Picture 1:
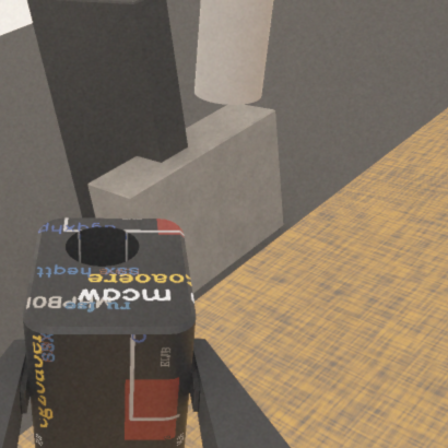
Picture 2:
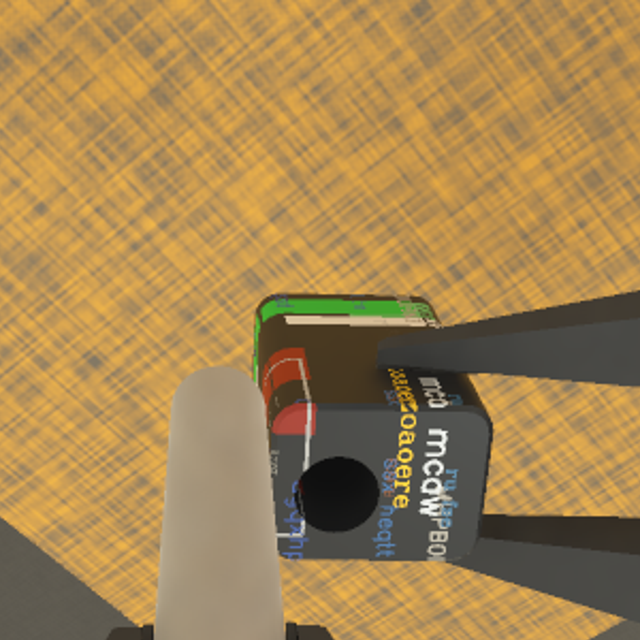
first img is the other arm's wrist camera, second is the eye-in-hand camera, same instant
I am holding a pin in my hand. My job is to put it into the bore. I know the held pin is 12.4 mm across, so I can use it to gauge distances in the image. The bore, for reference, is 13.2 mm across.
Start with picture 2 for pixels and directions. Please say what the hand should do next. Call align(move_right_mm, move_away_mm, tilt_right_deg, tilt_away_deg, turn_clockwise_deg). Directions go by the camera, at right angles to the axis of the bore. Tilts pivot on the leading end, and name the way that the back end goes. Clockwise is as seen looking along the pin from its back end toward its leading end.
align(14.7, 26.3, 1, 0, 0)
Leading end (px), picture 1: (227, 93)
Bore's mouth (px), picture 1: (102, 245)
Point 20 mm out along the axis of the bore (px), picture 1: (101, 141)
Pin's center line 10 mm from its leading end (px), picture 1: (233, 38)
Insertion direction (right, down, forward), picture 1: [-0.02, 0.83, 0.56]
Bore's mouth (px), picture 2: (337, 495)
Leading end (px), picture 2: (218, 410)
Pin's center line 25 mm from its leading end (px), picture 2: (218, 495)
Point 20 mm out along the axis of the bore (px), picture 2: (351, 559)
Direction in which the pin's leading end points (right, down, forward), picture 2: [-0.03, -0.46, 0.89]
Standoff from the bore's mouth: 21.3 mm
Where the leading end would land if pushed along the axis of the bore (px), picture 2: (214, 352)
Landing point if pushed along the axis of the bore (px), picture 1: (217, 194)
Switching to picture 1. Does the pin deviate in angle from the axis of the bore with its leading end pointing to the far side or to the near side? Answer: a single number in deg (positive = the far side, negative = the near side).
-1
